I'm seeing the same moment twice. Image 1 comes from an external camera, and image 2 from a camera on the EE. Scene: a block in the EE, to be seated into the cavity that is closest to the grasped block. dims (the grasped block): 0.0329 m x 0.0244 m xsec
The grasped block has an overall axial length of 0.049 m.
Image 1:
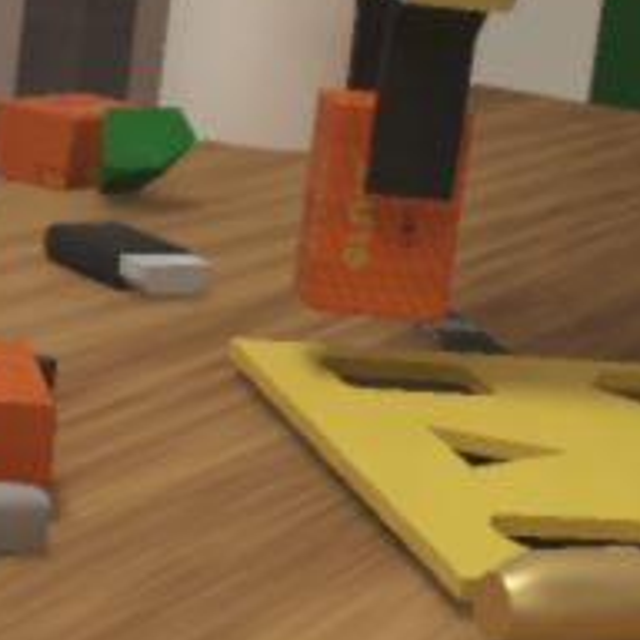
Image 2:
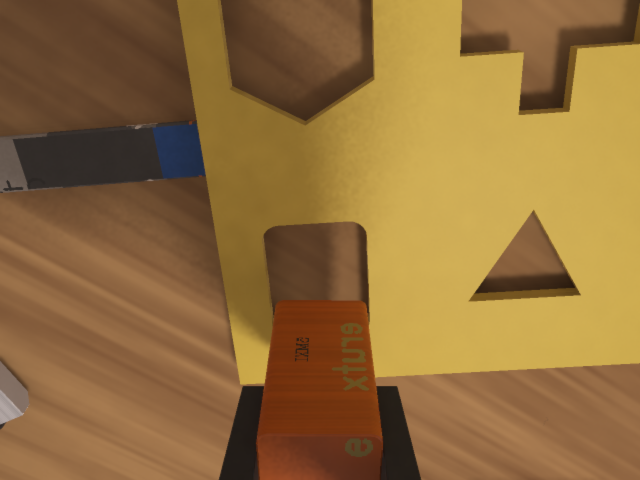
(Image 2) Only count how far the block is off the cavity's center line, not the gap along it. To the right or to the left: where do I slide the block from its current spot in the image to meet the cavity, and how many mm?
To the left, 1 mm

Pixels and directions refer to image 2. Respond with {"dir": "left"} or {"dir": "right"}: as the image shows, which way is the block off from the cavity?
{"dir": "right"}

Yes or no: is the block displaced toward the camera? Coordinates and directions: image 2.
No

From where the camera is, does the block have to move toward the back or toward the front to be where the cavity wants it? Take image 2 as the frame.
front

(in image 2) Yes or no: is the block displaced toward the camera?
No

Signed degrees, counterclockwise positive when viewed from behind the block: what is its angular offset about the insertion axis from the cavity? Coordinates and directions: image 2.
-4

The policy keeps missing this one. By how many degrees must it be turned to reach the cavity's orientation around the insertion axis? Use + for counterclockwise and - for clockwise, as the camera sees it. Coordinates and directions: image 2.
4°

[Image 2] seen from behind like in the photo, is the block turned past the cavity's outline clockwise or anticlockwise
clockwise
